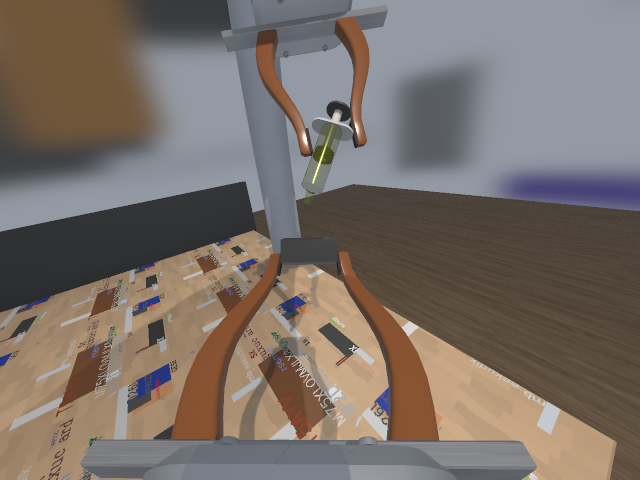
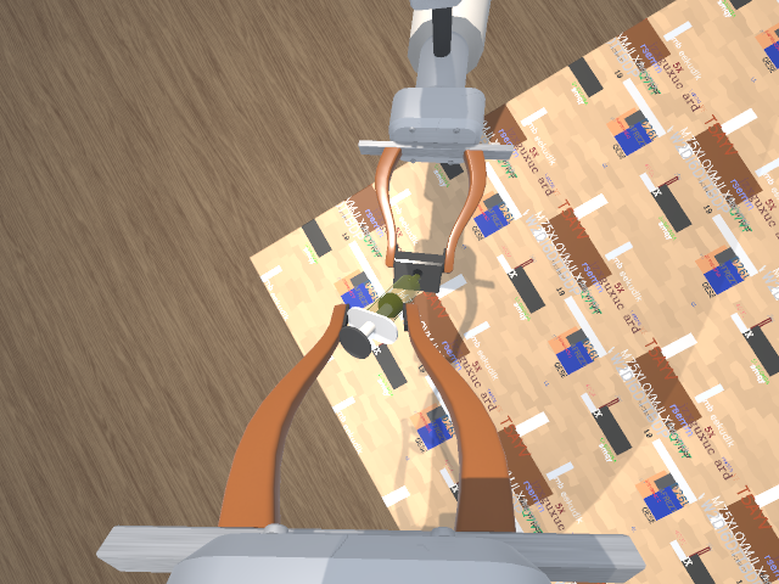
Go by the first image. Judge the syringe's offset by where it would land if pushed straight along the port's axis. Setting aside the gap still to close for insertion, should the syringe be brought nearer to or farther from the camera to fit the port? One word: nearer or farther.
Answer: farther

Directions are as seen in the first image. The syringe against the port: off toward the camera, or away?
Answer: toward the camera

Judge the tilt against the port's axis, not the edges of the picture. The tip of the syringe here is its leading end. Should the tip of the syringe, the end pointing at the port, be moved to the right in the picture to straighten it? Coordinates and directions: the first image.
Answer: Yes

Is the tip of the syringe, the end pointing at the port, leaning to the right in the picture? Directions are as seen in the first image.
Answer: No

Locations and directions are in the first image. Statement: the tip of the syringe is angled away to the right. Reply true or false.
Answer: false

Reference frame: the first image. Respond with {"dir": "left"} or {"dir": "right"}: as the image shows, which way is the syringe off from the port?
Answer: {"dir": "left"}

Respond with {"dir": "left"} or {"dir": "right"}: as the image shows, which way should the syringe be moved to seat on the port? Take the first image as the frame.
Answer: {"dir": "right"}
